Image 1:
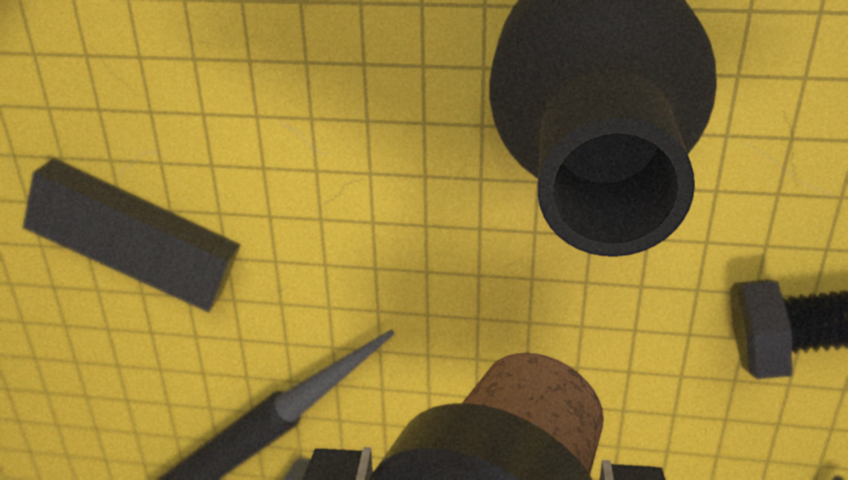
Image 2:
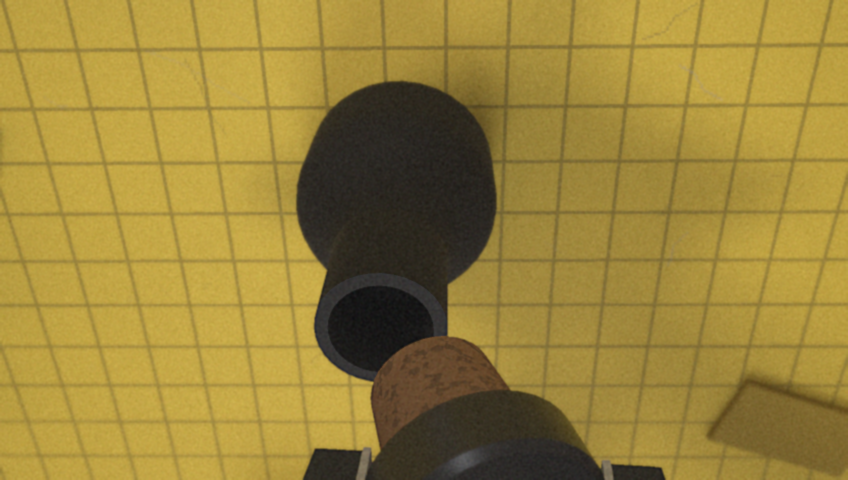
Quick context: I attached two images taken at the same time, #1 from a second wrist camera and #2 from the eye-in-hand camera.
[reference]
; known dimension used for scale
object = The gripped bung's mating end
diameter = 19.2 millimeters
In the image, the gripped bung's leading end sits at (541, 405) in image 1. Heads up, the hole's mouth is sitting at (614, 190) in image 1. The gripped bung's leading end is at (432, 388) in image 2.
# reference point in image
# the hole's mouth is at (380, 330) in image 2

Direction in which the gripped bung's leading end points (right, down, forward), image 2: [-0.28, -0.46, 0.84]
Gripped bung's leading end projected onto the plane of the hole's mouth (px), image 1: (545, 270)
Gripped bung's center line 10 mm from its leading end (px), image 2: (454, 438)
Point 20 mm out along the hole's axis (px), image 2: (371, 402)
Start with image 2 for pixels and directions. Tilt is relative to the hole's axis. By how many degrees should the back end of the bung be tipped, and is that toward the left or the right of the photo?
17°, toward the left.
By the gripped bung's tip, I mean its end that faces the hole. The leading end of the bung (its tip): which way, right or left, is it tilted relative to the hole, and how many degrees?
Left, 17°
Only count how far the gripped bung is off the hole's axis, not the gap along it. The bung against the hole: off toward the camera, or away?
toward the camera
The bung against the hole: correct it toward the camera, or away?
away
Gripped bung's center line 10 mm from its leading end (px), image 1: (516, 454)
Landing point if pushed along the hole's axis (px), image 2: (435, 256)
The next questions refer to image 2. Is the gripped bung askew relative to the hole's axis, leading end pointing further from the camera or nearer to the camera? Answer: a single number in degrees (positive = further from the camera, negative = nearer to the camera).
2
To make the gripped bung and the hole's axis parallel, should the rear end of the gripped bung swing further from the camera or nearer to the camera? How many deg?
2° further
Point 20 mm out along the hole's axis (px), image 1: (623, 250)
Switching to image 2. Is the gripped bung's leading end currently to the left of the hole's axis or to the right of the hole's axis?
Right
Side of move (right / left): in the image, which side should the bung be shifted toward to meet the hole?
Left
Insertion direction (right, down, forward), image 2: [0.01, -0.48, 0.88]
